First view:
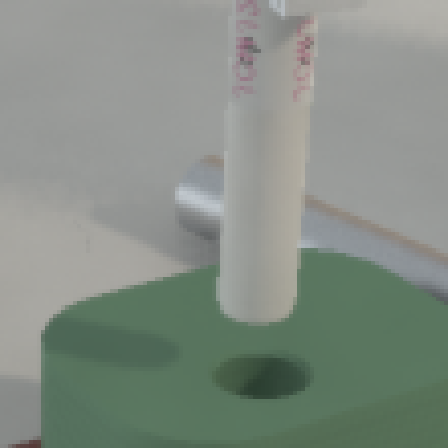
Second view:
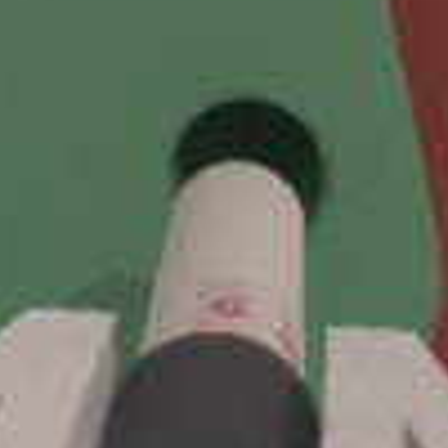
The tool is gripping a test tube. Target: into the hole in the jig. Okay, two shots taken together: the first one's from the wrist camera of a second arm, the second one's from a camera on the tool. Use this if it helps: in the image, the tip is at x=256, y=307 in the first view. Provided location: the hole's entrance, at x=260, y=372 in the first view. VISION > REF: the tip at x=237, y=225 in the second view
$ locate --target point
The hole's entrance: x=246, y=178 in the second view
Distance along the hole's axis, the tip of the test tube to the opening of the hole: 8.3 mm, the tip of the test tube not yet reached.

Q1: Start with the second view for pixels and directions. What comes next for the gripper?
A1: Move the test tube 1 mm up in the image. Then guide it straight in.
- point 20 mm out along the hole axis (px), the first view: x=271, y=209
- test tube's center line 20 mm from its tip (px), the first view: x=266, y=136
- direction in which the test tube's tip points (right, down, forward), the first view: [0.00, 0.81, 0.59]
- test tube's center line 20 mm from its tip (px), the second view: x=226, y=325
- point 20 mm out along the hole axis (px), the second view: x=237, y=264
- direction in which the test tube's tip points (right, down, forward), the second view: [0.02, -0.02, 1.00]
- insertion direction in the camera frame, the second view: [0.02, -0.01, 1.00]
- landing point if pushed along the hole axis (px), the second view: x=241, y=191
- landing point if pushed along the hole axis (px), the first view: x=252, y=372
